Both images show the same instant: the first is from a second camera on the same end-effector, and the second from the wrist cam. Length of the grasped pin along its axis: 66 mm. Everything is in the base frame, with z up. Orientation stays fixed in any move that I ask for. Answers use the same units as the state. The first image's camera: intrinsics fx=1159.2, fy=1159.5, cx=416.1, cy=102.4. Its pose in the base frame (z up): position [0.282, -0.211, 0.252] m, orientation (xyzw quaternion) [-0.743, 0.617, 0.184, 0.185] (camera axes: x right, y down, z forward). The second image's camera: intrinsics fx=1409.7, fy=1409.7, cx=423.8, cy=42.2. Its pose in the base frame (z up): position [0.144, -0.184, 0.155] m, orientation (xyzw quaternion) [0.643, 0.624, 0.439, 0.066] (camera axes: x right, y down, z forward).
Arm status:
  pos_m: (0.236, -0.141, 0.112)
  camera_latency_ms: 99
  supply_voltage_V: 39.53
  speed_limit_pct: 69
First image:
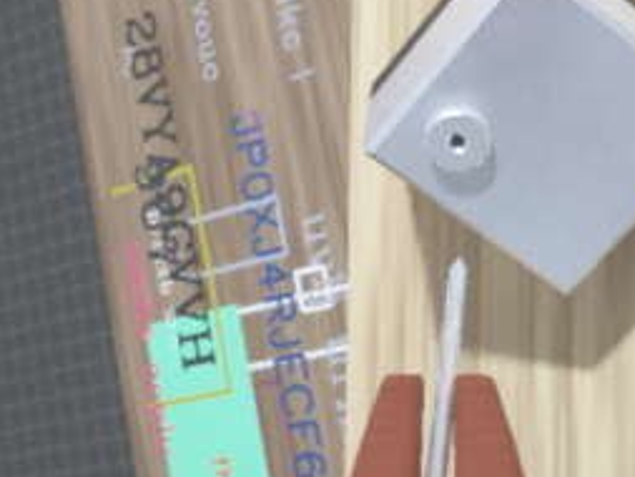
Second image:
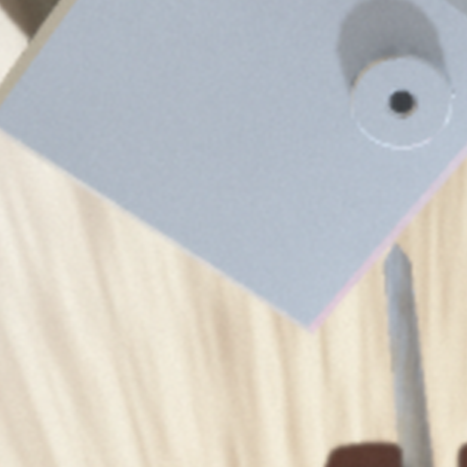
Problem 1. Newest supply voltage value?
39.53 V
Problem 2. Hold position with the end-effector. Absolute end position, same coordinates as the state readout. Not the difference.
(0.236, -0.141, 0.112)
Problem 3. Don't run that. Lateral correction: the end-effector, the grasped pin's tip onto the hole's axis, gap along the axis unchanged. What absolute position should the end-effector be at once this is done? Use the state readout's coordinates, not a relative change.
(0.238, -0.141, 0.113)
